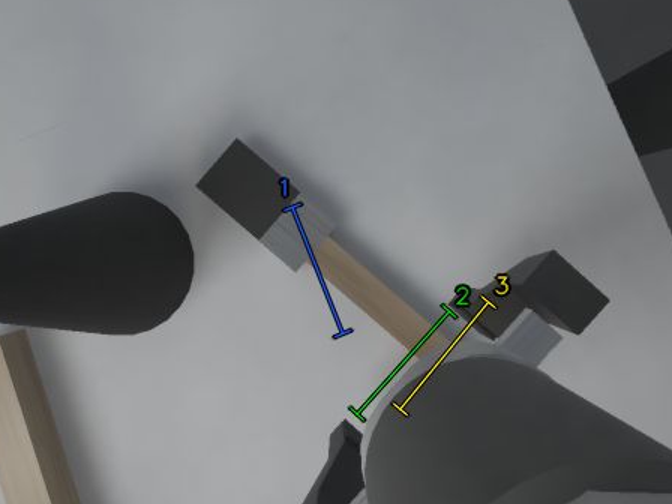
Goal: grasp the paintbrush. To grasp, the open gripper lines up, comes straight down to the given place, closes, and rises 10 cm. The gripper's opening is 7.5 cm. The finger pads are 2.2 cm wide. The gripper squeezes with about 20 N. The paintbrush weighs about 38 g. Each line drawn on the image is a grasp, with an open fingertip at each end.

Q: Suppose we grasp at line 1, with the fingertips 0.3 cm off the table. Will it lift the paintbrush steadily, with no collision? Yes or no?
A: No
